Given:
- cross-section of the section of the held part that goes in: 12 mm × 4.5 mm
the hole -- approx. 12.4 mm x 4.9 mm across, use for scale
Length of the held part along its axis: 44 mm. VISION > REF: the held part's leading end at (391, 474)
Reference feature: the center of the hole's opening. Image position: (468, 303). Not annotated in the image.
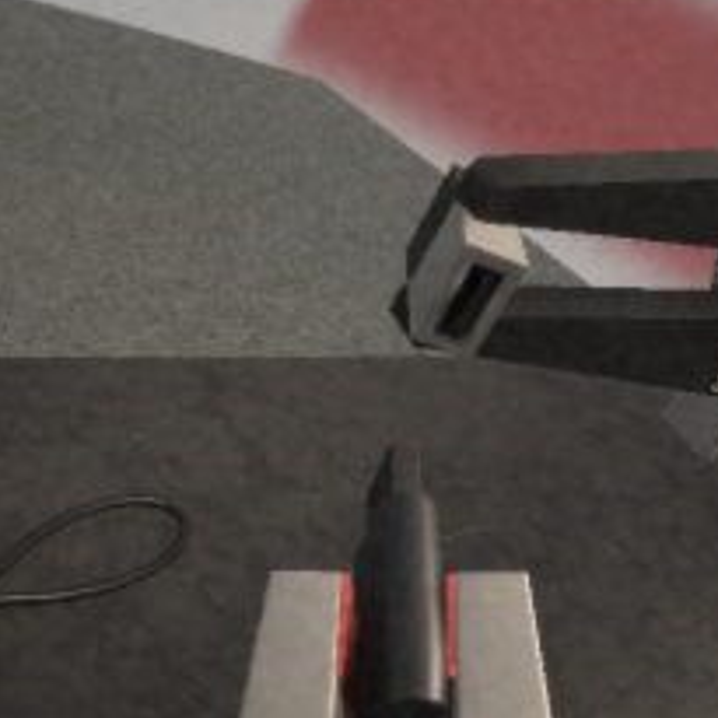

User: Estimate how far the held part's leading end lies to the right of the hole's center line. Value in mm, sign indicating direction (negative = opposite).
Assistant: -12.8

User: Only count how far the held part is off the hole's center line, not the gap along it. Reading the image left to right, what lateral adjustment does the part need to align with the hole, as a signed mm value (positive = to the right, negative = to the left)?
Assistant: +12.8 mm

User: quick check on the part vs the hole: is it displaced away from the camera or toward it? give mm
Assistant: away from the camera, 25.5 mm

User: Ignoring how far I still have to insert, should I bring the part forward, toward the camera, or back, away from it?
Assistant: I should bring it forward.

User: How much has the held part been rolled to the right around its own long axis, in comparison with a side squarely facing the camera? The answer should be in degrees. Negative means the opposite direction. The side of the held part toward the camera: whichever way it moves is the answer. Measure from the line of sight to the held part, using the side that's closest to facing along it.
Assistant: +20

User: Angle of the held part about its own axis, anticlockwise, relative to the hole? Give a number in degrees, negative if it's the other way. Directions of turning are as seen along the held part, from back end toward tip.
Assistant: +6

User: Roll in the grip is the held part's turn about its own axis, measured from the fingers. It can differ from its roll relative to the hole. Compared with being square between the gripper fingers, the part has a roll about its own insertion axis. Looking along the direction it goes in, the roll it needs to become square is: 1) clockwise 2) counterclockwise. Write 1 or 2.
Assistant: 2

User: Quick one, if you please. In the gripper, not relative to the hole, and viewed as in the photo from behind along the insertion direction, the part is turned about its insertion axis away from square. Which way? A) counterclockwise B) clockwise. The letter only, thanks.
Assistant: B

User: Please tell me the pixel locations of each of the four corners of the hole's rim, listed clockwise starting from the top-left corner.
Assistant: (473, 261), (505, 274), (463, 342), (432, 331)

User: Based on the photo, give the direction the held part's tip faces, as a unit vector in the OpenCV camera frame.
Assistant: [-0.06, -0.55, 0.84]

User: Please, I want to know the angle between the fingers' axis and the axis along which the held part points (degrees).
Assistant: 7 degrees

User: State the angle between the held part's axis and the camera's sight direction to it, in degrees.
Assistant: 44 degrees

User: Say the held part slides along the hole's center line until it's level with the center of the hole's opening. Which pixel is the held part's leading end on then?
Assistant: (390, 448)

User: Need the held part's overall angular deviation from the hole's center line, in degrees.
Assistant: 0 degrees
